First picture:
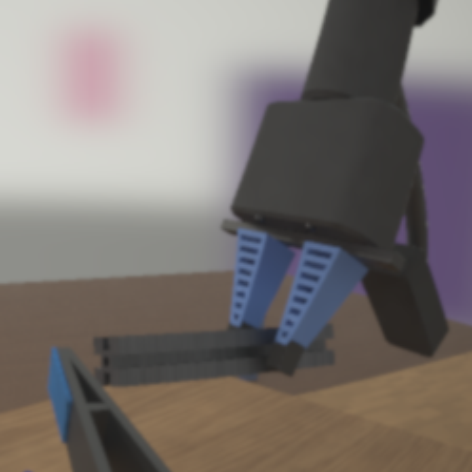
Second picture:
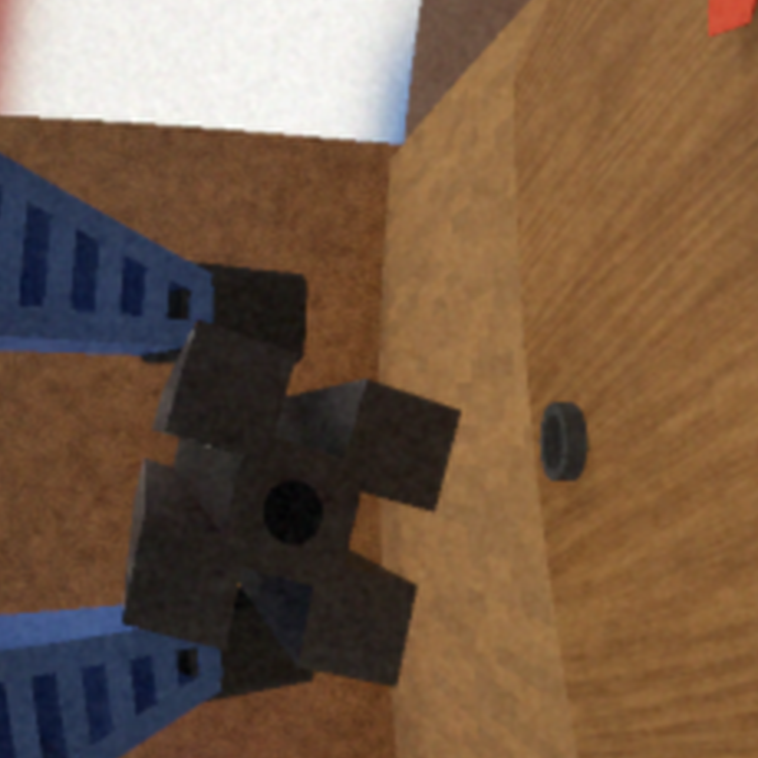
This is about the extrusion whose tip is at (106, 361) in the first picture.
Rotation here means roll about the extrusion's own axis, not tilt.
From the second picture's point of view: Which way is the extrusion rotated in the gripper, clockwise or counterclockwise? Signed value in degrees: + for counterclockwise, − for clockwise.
-17

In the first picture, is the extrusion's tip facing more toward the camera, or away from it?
toward

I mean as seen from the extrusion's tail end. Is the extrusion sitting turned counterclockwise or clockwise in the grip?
clockwise
